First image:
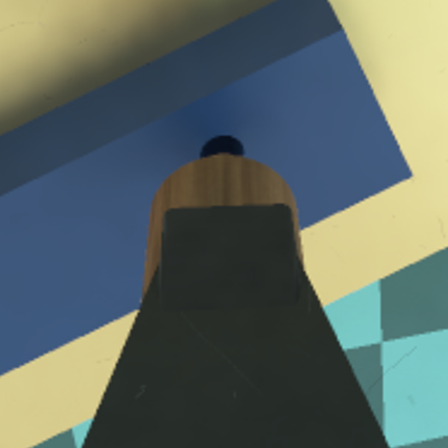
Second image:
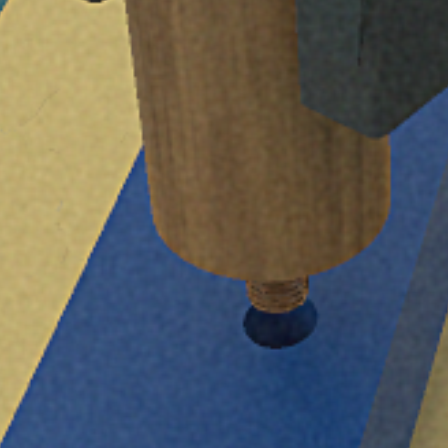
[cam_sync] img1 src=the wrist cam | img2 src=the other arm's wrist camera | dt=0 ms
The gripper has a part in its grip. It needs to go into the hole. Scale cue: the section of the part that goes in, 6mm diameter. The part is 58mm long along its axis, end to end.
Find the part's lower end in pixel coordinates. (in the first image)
(222, 167)

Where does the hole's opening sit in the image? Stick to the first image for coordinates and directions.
(222, 154)

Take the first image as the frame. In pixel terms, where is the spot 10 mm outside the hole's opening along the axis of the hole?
(230, 195)

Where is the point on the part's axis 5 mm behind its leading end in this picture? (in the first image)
(223, 188)

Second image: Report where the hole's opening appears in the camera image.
(280, 320)

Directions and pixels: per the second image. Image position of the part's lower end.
(278, 293)

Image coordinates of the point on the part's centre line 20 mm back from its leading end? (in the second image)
(266, 124)

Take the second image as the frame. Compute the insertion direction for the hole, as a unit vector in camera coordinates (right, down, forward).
[0.07, 0.66, 0.75]

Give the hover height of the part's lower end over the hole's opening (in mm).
3.6

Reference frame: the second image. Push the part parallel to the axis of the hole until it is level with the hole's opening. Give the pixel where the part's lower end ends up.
(283, 318)

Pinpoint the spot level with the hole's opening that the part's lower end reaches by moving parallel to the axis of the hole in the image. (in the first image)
(220, 153)

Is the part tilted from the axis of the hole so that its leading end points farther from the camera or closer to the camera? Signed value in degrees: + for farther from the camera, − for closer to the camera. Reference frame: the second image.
-3

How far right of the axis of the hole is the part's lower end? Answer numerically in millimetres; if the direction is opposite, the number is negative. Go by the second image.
0.3

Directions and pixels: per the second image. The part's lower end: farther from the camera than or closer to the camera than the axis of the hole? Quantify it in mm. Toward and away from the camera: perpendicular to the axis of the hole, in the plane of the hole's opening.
0.1 mm farther

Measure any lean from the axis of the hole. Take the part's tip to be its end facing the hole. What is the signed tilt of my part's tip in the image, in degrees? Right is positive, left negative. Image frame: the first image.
6°
